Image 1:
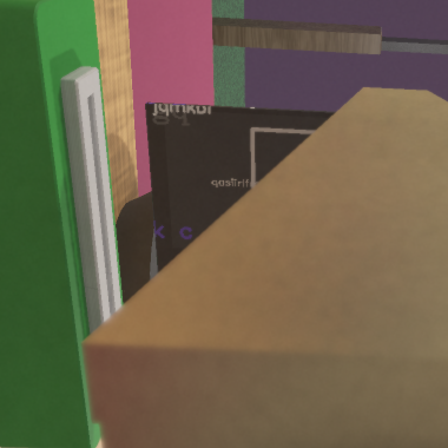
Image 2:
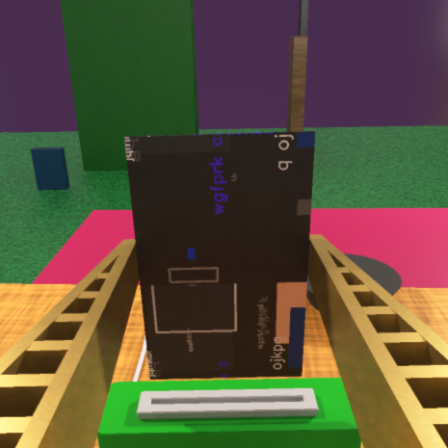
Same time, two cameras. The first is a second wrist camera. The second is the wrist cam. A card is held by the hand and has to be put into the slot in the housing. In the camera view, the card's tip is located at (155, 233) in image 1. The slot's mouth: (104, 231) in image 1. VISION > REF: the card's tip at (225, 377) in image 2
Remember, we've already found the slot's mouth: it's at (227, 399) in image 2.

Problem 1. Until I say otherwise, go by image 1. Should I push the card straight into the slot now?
Yes. It's lined up and straight, so push it straight in.
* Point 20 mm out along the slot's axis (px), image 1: (203, 236)
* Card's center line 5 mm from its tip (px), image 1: (179, 234)
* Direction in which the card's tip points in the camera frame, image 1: [-1.00, -0.05, -0.02]
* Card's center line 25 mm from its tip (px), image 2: (224, 317)
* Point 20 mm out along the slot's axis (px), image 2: (226, 354)
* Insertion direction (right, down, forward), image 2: [0.03, 0.91, 0.40]
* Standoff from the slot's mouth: 10 mm
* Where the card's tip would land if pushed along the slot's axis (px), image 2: (226, 400)
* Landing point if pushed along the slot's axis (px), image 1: (104, 231)
